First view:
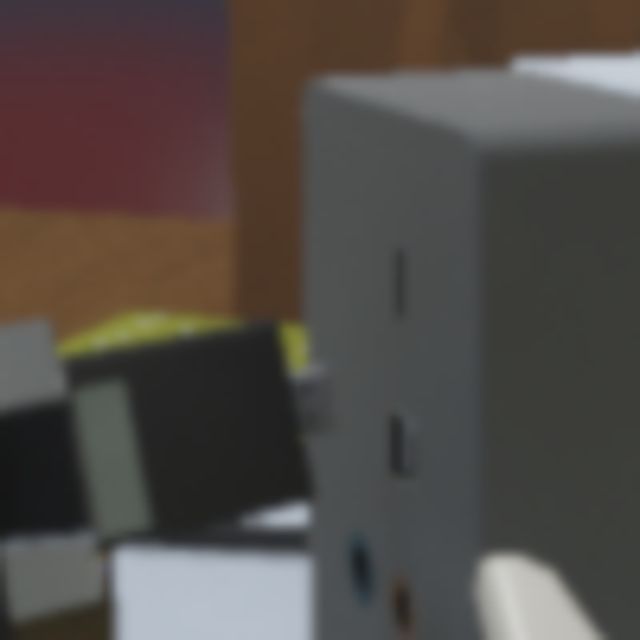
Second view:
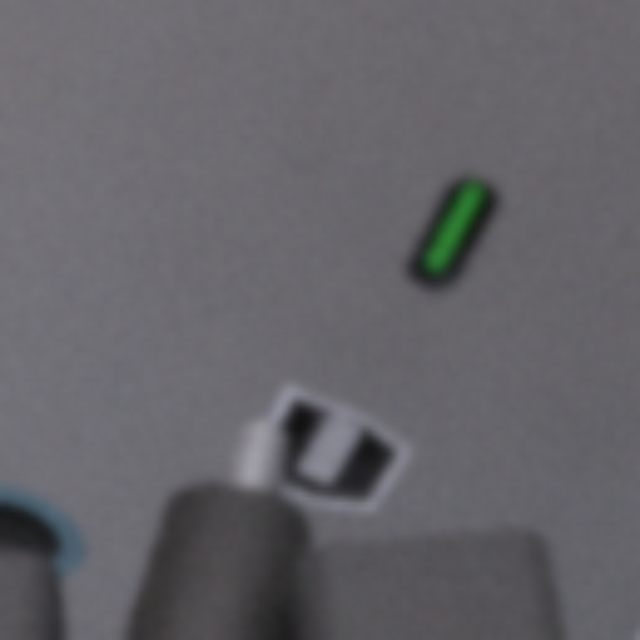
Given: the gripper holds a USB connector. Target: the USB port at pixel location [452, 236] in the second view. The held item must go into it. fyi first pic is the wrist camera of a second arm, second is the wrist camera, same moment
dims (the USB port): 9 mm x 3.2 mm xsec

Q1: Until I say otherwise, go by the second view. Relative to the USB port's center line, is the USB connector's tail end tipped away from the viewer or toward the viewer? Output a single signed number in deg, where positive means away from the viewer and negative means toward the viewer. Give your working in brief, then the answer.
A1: Tip at [263, 462]
10 mm back along its center line: [227, 597]
If it were straight, that would be at [213, 585]
The difference has a component of 8.2 px away from the viewer
At about 10.84 px/mm, that's 8.2 / 10.84 = 0.8 mm
Its tail end leans asin(0.8 / 10) = 5° that way, so its tip points toward the viewer
So: 5
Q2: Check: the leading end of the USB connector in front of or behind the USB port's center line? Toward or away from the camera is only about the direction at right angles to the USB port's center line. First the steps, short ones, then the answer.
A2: The second view: tip at [263, 462], USB port at [452, 236]
The first view: tip at [328, 398], USB port at [400, 285]
Let g be the gap along the axis, d the offset away from the second view's camera, and s the offset to the right in the second view
s ≈ -6.1 mm
In the second view it looks 15.8 mm out along the axis: 0.62 g + 0.78 d + 0.04 s = 15.8
In the first view it looks 10.0 mm out along the axis: 0.94 g + 0.03 d - 0.33 s = 10.0
Solving: g = 8.0 mm, d = 14.2 mm
So: behind
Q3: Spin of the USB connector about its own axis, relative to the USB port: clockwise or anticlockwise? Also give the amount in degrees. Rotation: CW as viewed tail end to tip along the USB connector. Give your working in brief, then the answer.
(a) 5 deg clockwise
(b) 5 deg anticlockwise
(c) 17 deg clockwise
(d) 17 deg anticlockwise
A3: Across its tip, its midline runs from [241, 460] to [284, 465]
Matched to the USB port, that would run from [242, 456] to [283, 469]
So it's rolled about 17° anticlockwise
So: d
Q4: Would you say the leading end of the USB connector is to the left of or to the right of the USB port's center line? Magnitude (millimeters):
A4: left, 6.1 mm
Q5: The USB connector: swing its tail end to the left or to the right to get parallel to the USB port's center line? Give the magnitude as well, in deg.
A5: left, 5 deg
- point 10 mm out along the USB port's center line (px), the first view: [322, 290]
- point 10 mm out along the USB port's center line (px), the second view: [420, 349]
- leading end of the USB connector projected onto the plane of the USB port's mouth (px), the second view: [296, 375]
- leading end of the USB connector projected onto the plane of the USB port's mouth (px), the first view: [389, 394]
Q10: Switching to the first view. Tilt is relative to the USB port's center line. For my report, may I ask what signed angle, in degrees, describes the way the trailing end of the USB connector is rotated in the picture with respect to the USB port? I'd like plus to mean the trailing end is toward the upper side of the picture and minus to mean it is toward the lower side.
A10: -5°
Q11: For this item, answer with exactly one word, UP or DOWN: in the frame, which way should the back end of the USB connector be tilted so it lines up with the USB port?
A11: UP
